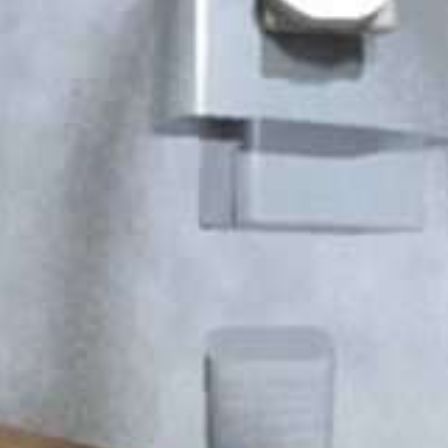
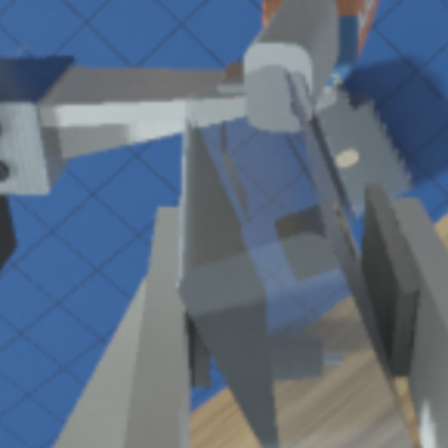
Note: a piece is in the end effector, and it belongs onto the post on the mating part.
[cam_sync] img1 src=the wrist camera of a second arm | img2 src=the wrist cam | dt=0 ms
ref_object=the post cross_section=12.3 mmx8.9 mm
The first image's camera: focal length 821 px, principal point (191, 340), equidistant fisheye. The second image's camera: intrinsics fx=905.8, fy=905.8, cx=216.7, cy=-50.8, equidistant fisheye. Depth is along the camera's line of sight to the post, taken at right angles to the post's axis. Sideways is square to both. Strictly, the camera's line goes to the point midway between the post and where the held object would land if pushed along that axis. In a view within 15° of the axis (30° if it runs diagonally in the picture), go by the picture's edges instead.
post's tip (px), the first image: (269, 343)
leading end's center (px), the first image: (308, 230)
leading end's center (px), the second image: (270, 149)
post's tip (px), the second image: (277, 88)

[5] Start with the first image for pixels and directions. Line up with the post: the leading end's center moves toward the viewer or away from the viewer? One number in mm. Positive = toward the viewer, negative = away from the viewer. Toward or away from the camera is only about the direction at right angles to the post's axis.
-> 1.6

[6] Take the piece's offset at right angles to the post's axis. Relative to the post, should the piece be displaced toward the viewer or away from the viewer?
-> Toward the viewer
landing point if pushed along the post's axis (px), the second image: (288, 114)

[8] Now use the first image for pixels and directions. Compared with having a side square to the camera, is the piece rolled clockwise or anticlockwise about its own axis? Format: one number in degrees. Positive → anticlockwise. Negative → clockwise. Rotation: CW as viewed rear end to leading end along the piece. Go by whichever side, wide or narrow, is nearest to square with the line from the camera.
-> 25

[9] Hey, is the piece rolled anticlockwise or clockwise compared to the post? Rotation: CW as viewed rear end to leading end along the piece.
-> anticlockwise

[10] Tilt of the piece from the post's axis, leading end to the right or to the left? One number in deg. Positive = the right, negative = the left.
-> 0

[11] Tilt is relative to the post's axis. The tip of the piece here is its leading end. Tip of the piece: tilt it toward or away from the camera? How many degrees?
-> Away, 17°

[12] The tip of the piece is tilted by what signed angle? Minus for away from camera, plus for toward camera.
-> +17°
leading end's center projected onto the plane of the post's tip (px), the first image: (306, 337)
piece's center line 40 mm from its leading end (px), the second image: (304, 367)
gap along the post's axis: 10.7 mm

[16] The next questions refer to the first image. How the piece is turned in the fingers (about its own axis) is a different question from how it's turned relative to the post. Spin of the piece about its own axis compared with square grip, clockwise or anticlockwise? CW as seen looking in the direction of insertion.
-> anticlockwise
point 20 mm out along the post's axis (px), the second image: (239, 154)

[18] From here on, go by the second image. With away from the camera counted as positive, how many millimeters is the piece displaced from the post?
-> 2.7 mm
